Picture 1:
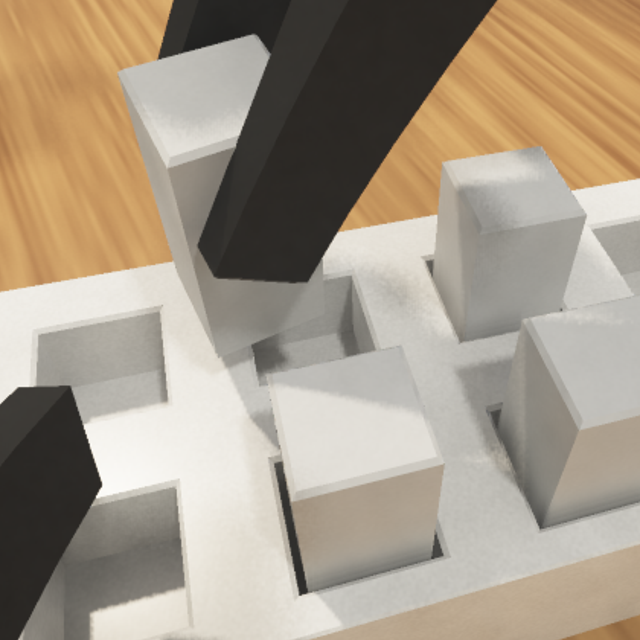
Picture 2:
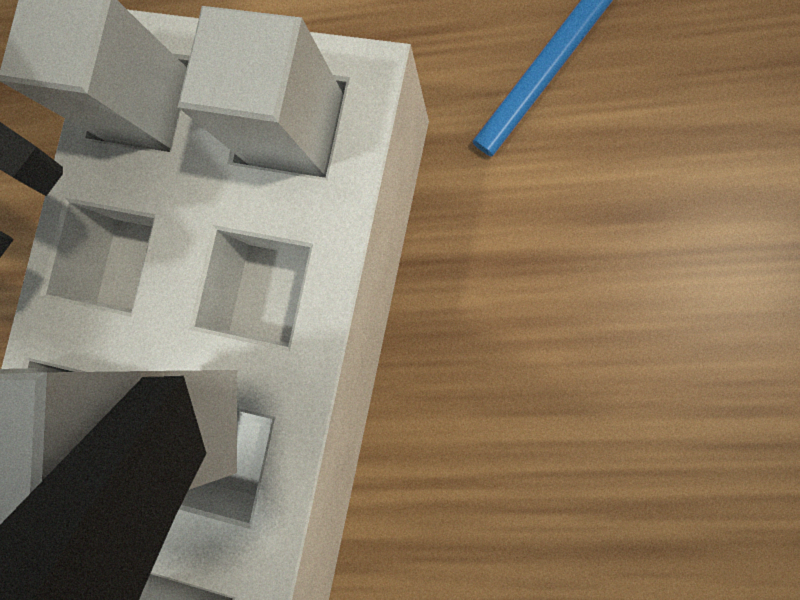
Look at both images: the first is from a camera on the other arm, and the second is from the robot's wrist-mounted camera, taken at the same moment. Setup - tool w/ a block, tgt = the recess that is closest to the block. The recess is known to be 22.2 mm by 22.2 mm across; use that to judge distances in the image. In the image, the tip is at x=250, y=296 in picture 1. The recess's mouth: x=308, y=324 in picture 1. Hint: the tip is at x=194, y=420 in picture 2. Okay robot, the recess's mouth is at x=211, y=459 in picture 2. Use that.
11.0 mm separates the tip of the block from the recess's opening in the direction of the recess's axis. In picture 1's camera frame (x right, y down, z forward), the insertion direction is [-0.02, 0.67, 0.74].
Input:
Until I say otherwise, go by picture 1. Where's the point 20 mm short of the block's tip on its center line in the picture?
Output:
x=237, y=221
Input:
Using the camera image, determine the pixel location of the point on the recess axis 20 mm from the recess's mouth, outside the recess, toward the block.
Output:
x=300, y=249
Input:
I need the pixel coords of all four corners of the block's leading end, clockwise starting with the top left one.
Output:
x=184, y=278, x=276, y=243, x=318, y=314, x=221, y=355
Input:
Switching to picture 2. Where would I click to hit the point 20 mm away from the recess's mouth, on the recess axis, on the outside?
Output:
x=159, y=479
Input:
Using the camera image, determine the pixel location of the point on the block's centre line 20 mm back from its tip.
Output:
x=121, y=432
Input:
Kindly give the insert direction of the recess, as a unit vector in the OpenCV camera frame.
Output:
[0.14, 0.10, 0.98]
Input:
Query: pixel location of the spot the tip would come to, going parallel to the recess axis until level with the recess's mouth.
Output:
x=220, y=415
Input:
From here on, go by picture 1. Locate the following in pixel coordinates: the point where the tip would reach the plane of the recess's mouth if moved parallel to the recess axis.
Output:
x=258, y=335
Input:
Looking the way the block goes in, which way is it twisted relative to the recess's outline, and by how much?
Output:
Counterclockwise, 14°
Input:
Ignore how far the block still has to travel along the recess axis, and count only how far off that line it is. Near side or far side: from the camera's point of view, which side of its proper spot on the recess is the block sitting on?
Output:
Near side
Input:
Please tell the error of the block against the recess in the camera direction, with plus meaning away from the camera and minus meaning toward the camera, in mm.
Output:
-0.8 mm
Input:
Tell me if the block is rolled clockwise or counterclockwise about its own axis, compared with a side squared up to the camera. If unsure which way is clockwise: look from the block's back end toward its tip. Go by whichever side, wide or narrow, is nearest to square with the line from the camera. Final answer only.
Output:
counterclockwise
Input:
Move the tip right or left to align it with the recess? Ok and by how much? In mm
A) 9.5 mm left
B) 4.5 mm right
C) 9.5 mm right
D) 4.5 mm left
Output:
C
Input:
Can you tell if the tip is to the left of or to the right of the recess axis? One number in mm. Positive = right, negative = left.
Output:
-9.5
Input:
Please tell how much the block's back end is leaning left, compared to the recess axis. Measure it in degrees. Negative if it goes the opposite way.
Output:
-1
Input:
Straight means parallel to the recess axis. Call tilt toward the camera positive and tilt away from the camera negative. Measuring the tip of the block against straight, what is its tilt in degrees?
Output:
-6°
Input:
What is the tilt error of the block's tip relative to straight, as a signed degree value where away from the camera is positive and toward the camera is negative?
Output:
+6°
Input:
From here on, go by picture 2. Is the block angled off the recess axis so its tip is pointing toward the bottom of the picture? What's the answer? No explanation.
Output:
yes
